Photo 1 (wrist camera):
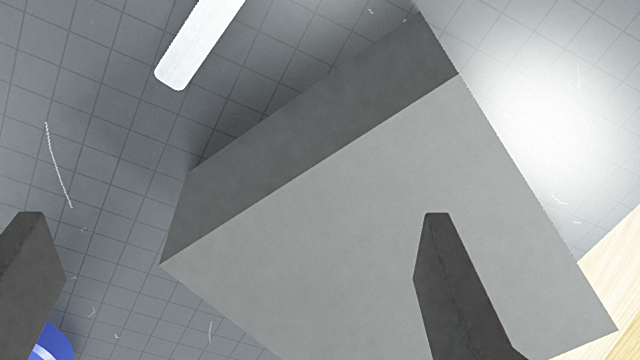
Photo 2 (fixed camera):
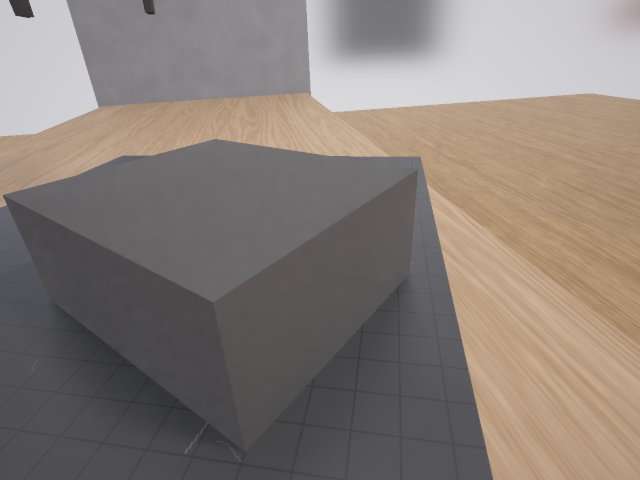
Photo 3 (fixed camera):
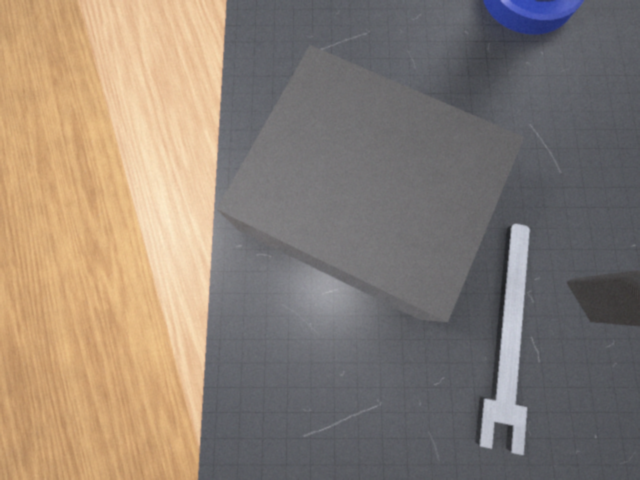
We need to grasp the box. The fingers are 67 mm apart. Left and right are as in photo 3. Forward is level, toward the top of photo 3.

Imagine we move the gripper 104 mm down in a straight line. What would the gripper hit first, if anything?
Nothing
